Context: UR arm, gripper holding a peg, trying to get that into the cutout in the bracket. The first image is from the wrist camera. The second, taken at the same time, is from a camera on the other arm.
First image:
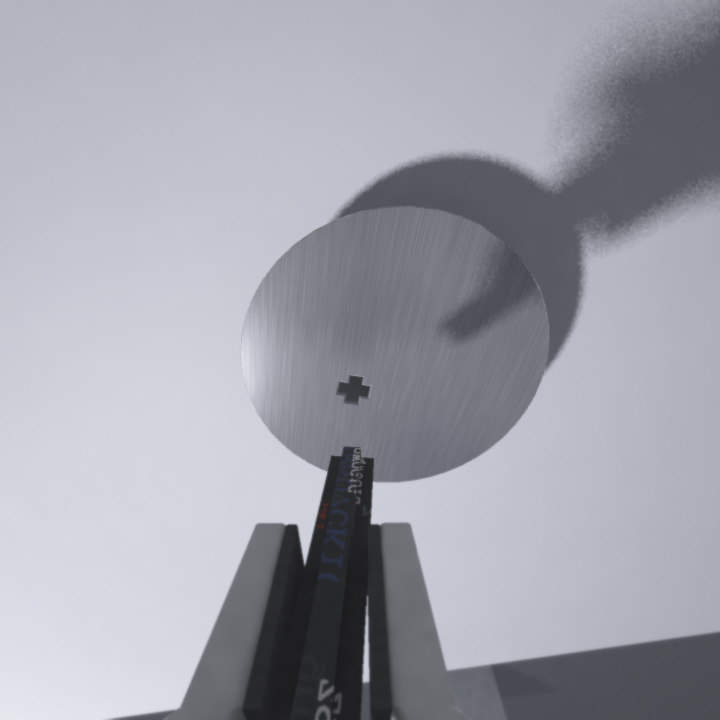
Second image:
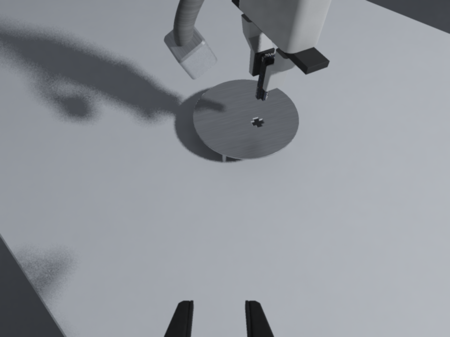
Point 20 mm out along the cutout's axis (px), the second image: (259, 110)
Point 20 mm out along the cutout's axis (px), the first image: (353, 420)
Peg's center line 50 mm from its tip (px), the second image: (269, 56)
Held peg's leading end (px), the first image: (352, 463)
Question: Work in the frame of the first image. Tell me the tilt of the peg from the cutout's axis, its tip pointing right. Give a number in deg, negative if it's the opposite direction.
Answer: 5
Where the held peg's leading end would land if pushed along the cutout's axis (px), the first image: (354, 390)
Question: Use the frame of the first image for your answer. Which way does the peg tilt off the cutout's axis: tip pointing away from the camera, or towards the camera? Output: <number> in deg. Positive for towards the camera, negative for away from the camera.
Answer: -1
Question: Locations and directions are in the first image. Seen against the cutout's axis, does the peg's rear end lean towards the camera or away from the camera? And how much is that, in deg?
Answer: Towards, 1 deg
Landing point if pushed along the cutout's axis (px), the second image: (257, 122)
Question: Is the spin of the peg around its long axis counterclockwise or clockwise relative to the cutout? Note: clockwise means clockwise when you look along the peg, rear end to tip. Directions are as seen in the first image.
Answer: Counterclockwise
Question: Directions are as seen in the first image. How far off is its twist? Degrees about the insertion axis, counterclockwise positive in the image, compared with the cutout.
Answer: +10
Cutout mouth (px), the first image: (354, 390)
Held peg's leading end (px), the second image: (261, 96)
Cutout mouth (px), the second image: (257, 122)
